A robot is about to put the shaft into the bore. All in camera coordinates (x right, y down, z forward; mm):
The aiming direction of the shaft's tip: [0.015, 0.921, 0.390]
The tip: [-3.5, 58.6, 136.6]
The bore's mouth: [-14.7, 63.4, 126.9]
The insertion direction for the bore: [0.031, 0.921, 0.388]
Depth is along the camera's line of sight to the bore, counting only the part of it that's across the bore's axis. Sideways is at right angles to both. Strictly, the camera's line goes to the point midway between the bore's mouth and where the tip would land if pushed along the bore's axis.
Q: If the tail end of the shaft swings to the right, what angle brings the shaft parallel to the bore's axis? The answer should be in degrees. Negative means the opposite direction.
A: -1

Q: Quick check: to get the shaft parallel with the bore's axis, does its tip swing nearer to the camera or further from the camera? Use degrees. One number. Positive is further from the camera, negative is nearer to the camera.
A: 0

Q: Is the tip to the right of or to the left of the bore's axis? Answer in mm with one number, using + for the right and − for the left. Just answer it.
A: 12.5

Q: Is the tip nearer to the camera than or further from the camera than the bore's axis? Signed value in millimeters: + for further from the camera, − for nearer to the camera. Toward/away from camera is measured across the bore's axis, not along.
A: 9.4
